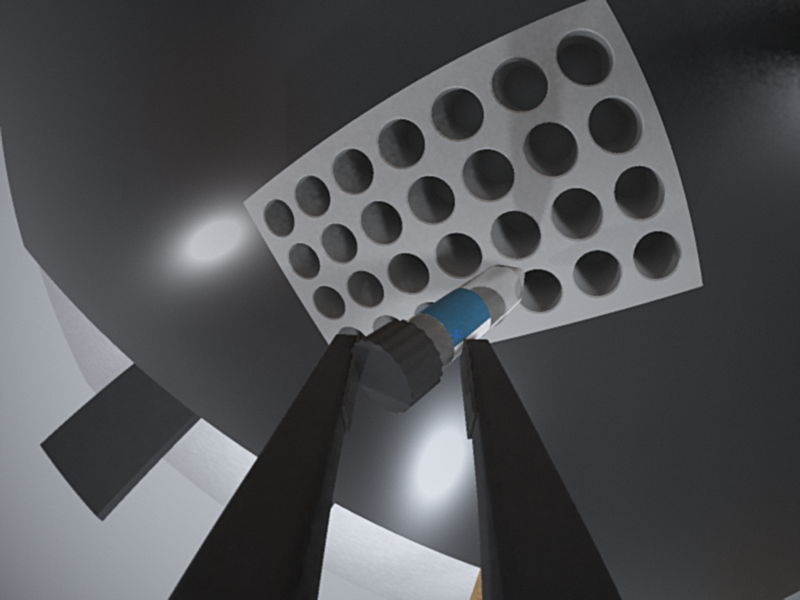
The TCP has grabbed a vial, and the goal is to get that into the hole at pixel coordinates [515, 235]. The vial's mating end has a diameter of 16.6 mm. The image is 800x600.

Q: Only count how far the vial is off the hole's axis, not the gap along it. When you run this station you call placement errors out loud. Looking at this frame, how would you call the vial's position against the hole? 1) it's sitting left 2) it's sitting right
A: 2

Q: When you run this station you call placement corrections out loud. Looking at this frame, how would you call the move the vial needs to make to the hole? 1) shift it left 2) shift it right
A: 1

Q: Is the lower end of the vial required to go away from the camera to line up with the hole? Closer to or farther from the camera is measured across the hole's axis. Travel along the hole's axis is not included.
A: No

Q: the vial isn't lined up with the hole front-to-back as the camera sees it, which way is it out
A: back, away from the camera

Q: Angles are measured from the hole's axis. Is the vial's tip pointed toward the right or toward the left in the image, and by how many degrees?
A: Toward the right, 20°

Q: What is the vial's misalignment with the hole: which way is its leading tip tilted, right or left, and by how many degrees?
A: Right, 20 degrees

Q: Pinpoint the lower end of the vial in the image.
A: (519, 272)

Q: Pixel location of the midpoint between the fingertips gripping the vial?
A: (411, 348)

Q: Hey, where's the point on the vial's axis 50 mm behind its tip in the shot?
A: (442, 332)

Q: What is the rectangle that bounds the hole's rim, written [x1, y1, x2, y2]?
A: [490, 211, 540, 259]

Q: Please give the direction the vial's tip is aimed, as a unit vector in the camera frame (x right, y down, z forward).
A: [0.67, -0.39, 0.63]

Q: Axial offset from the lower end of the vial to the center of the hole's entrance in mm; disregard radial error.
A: 7.1 mm

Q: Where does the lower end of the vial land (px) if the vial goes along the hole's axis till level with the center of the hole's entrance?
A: (521, 265)
